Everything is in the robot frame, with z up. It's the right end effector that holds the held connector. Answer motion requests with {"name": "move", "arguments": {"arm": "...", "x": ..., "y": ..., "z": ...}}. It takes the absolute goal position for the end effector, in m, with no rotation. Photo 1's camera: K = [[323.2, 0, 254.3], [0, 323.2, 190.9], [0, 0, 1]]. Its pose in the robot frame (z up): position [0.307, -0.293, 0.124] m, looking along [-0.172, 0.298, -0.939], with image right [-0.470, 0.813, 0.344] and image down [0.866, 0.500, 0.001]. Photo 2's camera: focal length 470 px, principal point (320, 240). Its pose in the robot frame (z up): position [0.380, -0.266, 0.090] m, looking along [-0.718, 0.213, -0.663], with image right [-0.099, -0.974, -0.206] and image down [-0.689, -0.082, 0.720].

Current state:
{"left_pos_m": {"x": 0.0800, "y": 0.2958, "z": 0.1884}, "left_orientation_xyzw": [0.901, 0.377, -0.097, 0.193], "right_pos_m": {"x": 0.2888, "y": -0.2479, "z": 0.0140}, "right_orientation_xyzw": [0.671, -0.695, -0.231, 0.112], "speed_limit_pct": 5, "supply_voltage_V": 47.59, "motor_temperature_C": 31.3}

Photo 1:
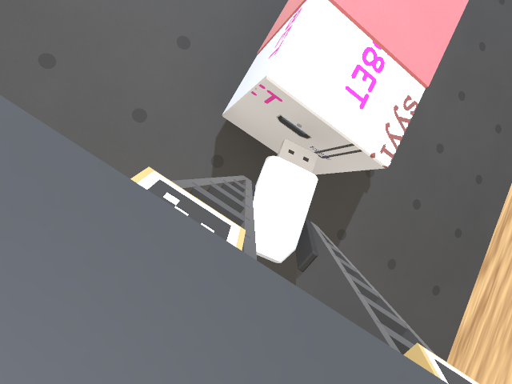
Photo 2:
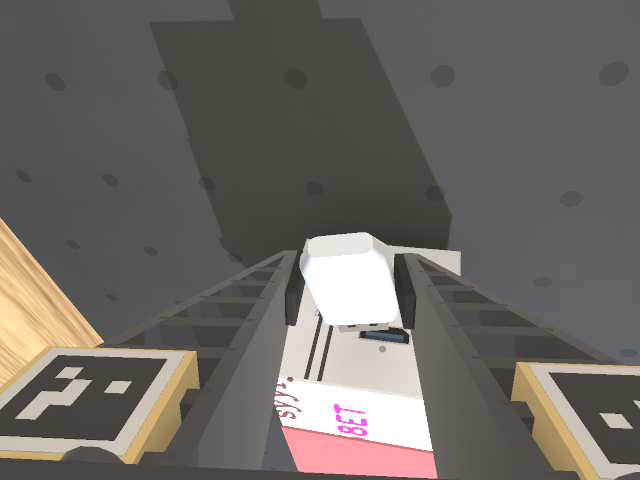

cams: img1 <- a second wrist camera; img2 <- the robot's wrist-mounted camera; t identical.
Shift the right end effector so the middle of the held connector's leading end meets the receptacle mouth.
{"name": "move", "arguments": {"arm": "right", "x": 0.2831, "y": -0.2537, "z": 0.0128}}
